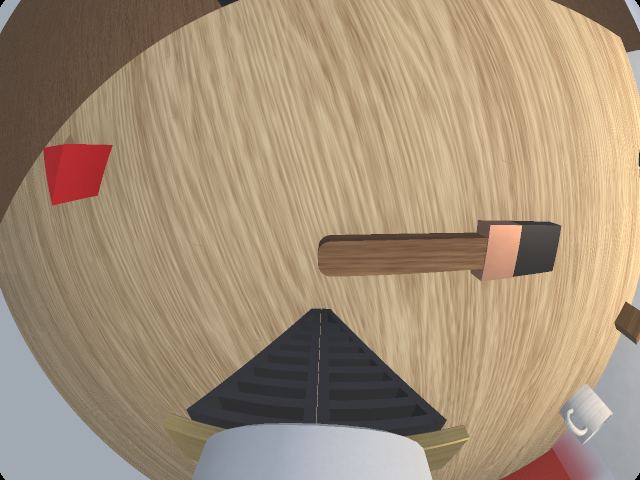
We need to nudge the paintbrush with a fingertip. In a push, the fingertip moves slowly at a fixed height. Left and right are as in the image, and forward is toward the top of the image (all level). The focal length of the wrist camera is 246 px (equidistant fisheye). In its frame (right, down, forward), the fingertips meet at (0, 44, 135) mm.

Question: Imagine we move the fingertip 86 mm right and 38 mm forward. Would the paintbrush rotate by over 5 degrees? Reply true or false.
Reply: true
